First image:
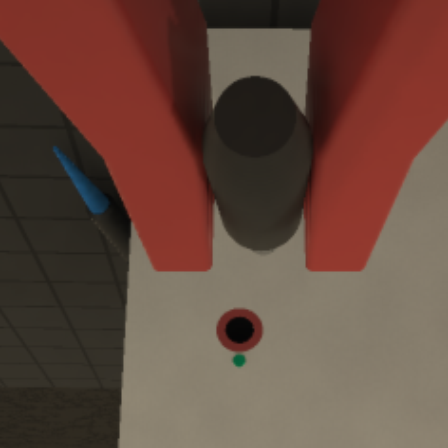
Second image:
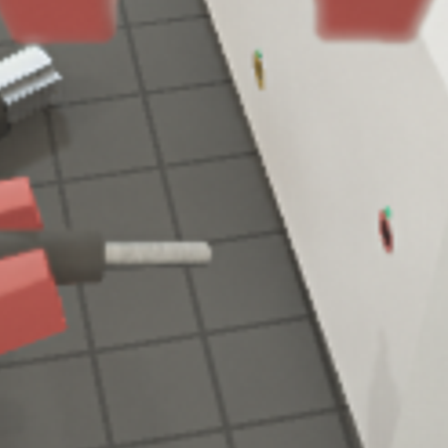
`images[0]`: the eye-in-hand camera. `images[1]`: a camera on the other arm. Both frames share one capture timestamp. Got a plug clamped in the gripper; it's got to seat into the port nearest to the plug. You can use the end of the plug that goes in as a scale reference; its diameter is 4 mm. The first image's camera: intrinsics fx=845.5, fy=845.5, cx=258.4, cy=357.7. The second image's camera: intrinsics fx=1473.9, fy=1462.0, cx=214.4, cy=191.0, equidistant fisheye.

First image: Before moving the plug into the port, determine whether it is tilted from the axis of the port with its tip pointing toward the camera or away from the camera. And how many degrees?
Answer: away, 16°
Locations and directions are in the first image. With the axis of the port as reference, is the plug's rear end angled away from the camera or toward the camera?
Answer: toward
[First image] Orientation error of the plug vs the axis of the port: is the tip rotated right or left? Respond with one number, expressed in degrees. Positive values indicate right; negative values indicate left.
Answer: 1
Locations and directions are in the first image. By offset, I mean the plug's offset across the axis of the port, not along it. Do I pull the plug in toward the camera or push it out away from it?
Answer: Pull it in toward the camera, 2 mm.
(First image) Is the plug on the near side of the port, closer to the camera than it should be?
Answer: No
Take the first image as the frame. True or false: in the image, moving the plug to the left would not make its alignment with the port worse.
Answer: True
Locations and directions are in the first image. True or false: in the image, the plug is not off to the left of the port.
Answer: True
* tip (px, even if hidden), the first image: (263, 239)
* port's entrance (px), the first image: (239, 329)
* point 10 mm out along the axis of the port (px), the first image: (238, 306)
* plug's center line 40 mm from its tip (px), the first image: (257, 151)
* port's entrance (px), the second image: (385, 232)
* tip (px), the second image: (207, 254)
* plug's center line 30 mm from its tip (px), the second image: (20, 257)
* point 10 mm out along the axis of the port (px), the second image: (324, 244)
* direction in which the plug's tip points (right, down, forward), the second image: [0.92, 0.00, 0.39]
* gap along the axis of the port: 28 mm
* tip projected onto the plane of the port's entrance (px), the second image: (377, 222)
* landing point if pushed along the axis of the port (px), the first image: (262, 319)
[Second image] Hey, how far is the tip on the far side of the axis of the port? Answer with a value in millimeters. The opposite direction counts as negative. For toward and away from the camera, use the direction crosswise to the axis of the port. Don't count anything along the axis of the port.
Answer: 4
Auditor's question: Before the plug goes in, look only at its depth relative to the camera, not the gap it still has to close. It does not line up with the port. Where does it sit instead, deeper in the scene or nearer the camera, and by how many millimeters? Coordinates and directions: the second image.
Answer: Deeper in the scene, 4 mm
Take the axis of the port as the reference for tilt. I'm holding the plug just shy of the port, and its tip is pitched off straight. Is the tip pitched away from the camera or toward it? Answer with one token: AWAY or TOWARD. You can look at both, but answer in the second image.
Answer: AWAY
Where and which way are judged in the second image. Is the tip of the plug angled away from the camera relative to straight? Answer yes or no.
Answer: yes
